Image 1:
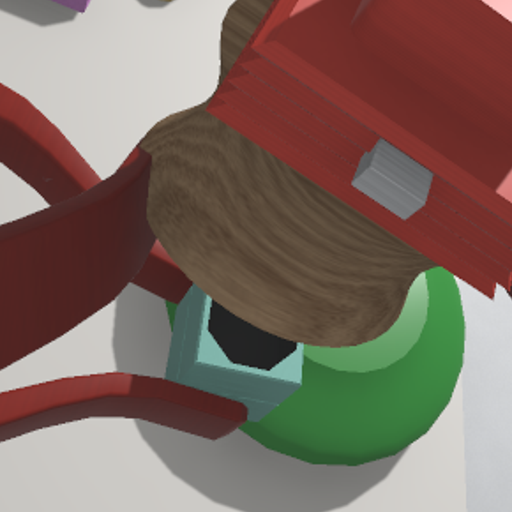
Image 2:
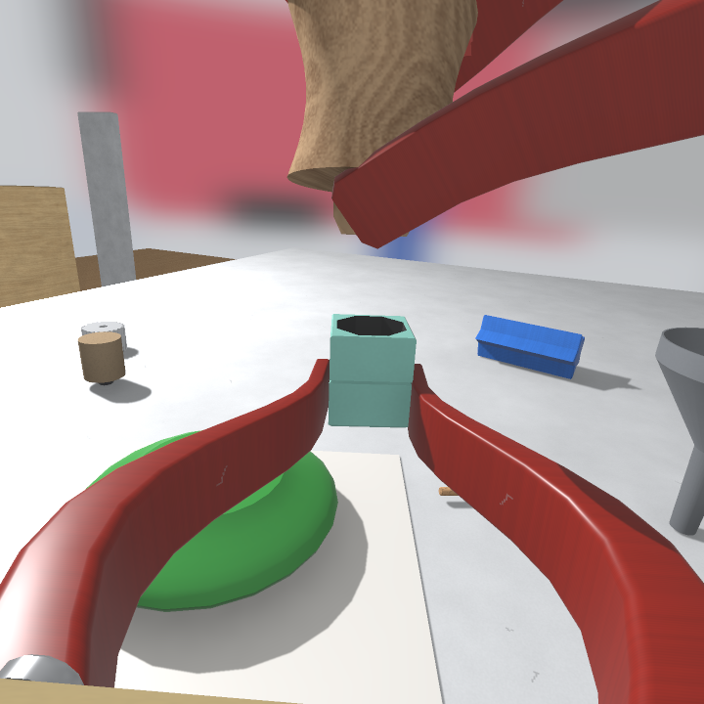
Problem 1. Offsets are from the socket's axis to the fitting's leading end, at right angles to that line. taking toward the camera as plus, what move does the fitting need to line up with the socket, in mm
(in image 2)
-9 mm

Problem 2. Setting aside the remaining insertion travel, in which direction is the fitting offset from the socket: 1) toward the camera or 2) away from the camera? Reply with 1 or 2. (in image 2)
1

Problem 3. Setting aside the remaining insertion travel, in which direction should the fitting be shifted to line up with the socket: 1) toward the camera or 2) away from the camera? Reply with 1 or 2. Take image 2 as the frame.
2

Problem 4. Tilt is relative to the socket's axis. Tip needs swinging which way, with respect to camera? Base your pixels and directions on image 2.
Away from the camera.
